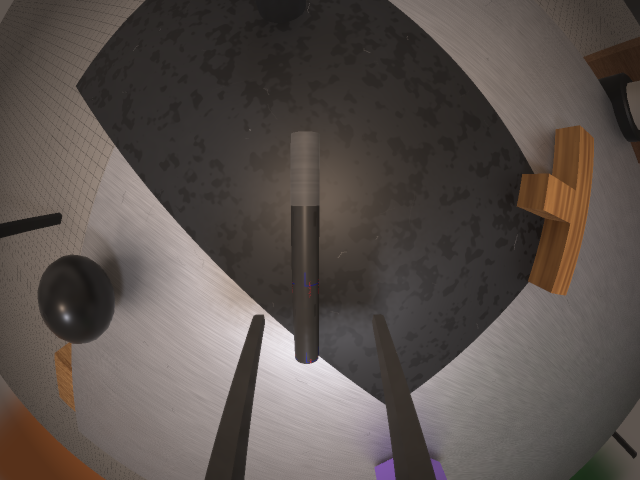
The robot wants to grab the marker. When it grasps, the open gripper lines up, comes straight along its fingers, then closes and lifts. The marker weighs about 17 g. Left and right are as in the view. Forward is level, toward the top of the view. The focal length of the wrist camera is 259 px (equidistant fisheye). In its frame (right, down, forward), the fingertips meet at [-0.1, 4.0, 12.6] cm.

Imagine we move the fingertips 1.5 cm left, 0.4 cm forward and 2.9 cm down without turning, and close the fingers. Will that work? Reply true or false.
true

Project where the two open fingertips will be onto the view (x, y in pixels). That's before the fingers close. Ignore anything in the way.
[249, 289] and [339, 290]
